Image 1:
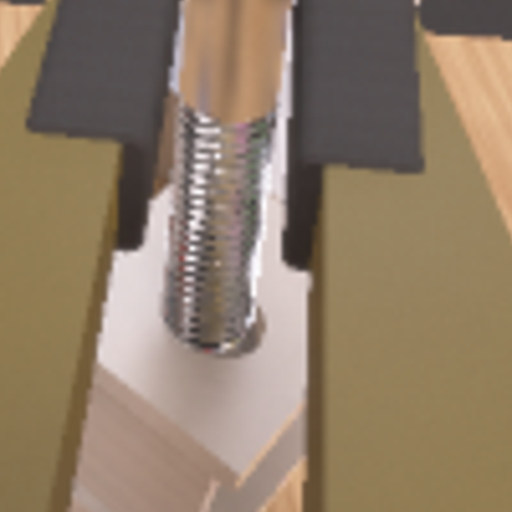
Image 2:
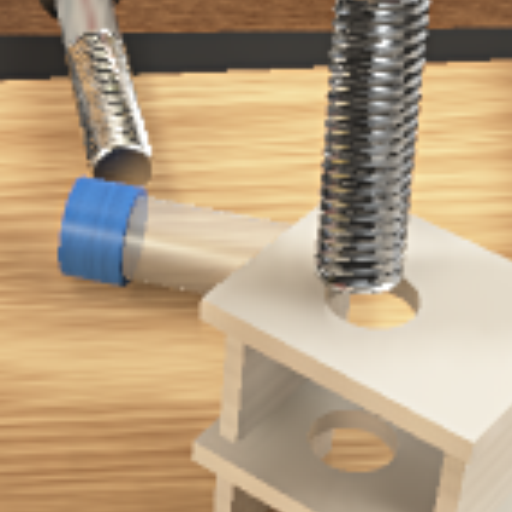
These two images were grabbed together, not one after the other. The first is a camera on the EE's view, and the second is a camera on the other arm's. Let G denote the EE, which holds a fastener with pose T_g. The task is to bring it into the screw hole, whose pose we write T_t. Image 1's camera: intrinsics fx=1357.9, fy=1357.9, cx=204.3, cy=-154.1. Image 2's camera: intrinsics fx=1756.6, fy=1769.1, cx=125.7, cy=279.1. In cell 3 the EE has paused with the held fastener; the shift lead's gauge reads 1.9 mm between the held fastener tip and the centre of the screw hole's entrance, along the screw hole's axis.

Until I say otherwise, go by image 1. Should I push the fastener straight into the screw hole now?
Not yet. Swing the fastener's top 8.8 deg to the right and 3.7 deg away from the viewer, pivoting on its tip. Move the fastener 1.7 mm to the right and 2.5 mm away from the viewer. Then guide it straight in.
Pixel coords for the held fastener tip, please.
(206, 318)
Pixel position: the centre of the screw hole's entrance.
(219, 318)
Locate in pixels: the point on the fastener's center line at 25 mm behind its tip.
(220, 180)
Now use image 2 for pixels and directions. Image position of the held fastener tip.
(358, 274)
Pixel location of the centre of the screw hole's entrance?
(372, 297)
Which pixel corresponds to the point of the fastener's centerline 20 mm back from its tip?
(370, 135)
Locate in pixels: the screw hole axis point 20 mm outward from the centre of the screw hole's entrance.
(389, 173)
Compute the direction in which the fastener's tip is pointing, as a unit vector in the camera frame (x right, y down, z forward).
[-0.01, 0.87, 0.49]
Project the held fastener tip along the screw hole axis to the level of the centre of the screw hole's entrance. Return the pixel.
(356, 285)
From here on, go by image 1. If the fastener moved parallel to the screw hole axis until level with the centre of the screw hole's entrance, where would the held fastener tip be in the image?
(202, 327)
